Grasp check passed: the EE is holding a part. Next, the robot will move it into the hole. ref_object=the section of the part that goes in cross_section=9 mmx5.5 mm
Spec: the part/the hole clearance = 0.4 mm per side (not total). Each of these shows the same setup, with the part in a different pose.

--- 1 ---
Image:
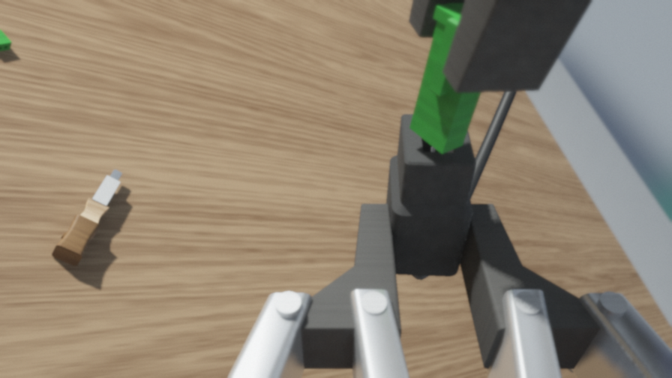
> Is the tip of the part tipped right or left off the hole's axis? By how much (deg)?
7° left

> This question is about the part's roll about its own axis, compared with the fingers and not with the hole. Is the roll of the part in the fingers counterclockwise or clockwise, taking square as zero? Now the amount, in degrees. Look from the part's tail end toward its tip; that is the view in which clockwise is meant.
22° counterclockwise

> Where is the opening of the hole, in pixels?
[436, 137]

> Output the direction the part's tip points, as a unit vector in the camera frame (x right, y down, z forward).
[-0.12, 0.73, 0.67]

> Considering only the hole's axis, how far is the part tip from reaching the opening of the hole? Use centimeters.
0.32 cm

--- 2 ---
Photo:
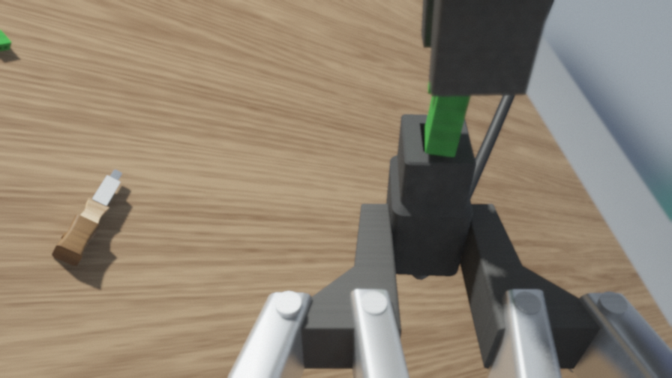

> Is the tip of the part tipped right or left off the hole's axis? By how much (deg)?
3° left

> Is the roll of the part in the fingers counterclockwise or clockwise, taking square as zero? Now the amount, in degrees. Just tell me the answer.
5° clockwise

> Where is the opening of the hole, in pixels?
[436, 137]

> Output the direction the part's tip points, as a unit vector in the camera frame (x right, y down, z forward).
[-0.06, 0.74, 0.67]

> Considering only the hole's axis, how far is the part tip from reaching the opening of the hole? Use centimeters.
0.12 cm
